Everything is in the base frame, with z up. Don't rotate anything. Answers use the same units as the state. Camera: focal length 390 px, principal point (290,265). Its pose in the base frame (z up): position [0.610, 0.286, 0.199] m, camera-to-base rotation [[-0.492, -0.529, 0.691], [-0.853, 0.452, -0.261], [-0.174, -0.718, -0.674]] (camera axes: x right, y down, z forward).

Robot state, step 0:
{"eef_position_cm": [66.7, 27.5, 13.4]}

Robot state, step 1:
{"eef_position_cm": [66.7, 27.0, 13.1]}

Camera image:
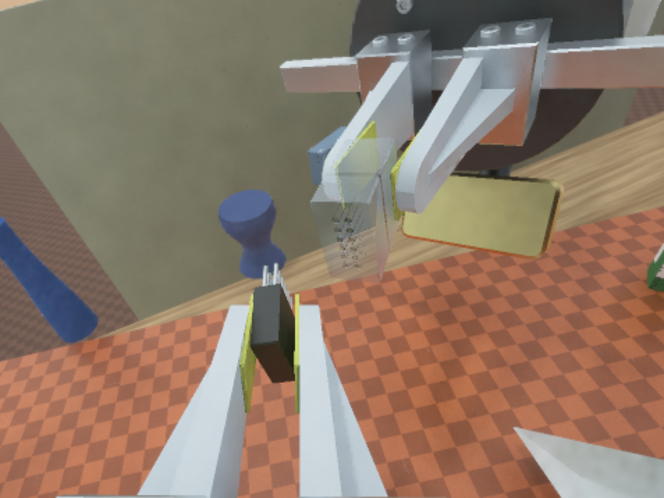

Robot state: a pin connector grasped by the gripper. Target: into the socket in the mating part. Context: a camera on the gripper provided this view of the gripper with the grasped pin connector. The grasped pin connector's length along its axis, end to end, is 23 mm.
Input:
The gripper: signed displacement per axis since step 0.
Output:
[0.0, -0.5, -0.3]

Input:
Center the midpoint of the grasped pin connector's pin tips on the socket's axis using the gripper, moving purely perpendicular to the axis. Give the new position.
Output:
[65.2, 25.9, 14.6]
